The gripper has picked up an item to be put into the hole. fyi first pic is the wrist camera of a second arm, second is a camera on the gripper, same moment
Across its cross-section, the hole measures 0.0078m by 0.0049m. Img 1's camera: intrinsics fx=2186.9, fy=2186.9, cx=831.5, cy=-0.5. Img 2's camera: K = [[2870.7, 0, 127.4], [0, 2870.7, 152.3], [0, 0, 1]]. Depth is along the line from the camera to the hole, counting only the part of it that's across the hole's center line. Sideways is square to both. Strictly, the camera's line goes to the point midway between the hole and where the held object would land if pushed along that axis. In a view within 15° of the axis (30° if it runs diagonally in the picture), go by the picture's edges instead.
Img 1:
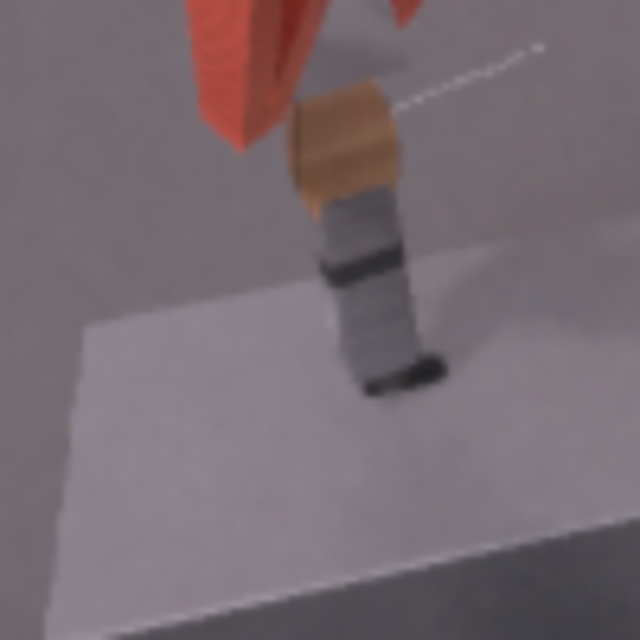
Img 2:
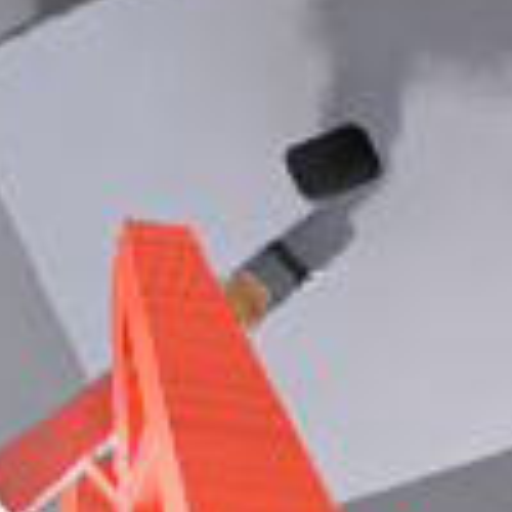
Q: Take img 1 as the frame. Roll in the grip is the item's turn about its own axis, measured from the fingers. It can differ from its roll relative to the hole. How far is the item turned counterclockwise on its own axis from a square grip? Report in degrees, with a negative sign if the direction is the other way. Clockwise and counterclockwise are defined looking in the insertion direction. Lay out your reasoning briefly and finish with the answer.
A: Across its tip, its midline runs from [343, 377] to [416, 350]
Square in the fingers, that would run from [353, 384] to [406, 343]
So it's rolled about 26° clockwise
=> -26
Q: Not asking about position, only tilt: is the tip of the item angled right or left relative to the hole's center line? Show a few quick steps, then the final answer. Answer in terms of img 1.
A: Tip at [380, 363]
30 mm back along its center line: [328, 66]
If it were straight, that would be at [312, 71]
The difference has a component of 16.8 px right
At about 12.43 px/mm, that's 16.8 / 12.43 = 1.4 mm
Its rear end leans asin(1.4 / 30) = 3° that way, so its tip points left
=> Left
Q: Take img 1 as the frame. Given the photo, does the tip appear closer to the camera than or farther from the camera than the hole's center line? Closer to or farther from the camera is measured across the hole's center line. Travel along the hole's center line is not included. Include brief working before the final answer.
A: Img 1: tip at [380, 363], hole at [403, 375]
Img 2: tip at [317, 241], hole at [332, 163]
Let g be the gap along the axis, d the offset away from img 1's camera, and s the offset to the right in img 1
s ≈ -1.8 mm
In img 1 it looks 1.5 mm out along the axis: 0.82 g + 0.58 d = 1.5
In img 2 it looks 4.0 mm across the axis (down is positive): -0.99 d + 0.15 s = 4.0
Solving: g = 4.9 mm, d = -4.3 mm
=> Closer
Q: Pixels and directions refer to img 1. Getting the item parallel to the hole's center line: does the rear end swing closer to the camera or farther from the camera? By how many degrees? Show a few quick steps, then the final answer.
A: Tip at [380, 363]
30 mm back along its center line: [328, 66]
If it were straight, that would be at [312, 71]
The difference has a component of 1.1 px farther from the camera
At about 5.51 px/mm, that's 1.1 / 5.51 = 0.2 mm
Its rear end leans asin(0.2 / 30) = 0° that way
=> 0 deg
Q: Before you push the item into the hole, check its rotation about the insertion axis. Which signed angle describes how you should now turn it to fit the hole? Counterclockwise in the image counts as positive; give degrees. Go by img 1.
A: -19°
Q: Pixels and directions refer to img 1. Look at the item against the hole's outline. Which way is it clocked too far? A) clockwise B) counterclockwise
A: B
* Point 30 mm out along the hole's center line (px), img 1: [339, 93]
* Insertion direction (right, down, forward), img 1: [0.09, 0.88, 0.46]
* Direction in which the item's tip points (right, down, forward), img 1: [0.05, 0.89, 0.45]
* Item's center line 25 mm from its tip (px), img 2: [181, 350]
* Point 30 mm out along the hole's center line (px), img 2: [157, 295]
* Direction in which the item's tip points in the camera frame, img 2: [0.43, -0.28, 0.86]
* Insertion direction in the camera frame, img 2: [0.46, -0.30, 0.83]
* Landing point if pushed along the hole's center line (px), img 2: [342, 220]
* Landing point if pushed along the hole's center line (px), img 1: [390, 407]
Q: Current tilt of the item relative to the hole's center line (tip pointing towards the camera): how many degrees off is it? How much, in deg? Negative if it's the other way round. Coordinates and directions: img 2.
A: -3
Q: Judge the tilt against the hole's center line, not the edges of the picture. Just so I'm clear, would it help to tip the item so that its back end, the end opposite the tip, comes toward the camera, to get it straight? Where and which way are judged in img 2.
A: No
